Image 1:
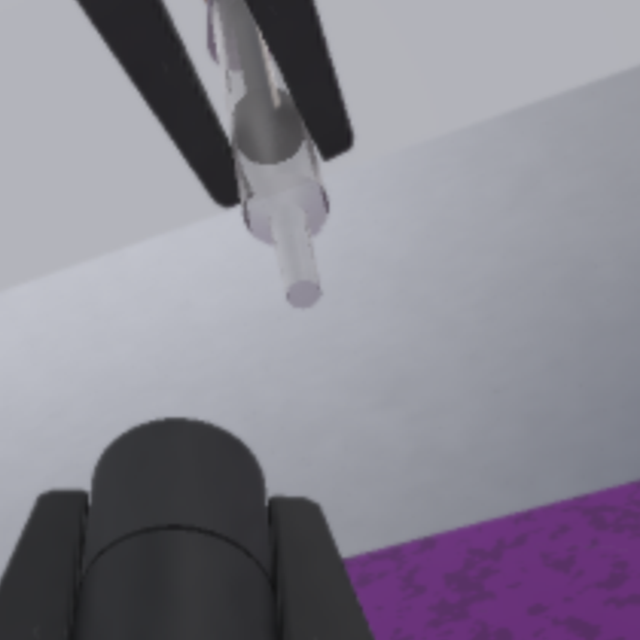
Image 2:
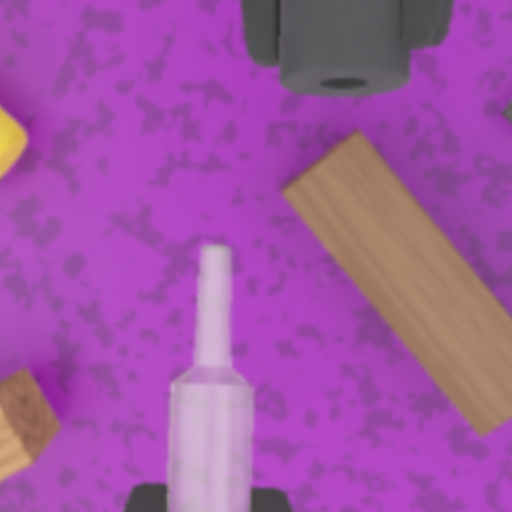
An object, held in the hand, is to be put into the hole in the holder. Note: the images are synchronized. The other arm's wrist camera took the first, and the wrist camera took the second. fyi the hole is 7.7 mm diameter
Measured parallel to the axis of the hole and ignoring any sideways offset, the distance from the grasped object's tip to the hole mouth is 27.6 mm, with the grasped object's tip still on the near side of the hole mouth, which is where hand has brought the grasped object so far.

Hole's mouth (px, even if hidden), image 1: x=178, y=488
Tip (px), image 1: x=303, y=294
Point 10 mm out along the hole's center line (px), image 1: x=179, y=440
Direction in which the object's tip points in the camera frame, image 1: [-0.01, 0.52, -0.85]
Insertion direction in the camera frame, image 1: [-0.06, 0.43, -0.90]
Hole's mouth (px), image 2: x=343, y=83
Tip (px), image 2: x=215, y=248
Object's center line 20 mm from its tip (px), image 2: x=212, y=373
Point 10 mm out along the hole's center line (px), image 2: x=342, y=144
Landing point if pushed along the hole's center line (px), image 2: x=219, y=78
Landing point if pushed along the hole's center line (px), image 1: x=321, y=408
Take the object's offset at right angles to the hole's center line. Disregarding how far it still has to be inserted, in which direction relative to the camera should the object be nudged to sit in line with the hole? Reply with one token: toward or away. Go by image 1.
away
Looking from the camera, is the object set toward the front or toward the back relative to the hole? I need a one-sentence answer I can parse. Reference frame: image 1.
It is set toward the front.
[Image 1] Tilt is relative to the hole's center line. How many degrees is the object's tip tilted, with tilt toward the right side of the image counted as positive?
3°
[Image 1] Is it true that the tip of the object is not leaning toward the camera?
Yes
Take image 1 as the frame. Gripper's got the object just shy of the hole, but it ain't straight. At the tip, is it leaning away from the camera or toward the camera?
Away
